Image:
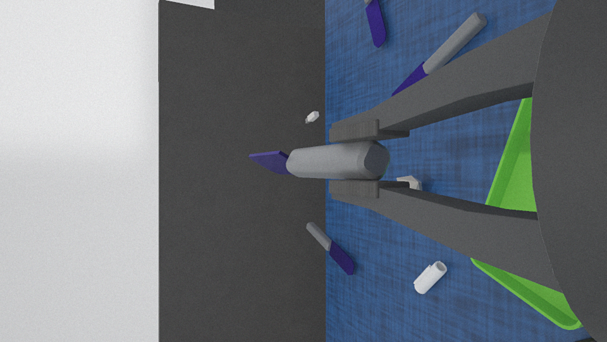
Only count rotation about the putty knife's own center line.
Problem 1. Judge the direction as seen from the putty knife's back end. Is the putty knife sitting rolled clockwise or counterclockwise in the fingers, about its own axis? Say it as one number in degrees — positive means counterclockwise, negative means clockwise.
-28
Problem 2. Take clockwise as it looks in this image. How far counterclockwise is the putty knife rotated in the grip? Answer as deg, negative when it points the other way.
-28
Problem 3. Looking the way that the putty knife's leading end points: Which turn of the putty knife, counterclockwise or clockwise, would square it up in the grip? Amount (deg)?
Counterclockwise, 28°
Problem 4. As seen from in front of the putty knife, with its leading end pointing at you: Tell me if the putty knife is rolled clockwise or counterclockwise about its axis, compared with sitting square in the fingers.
Counterclockwise
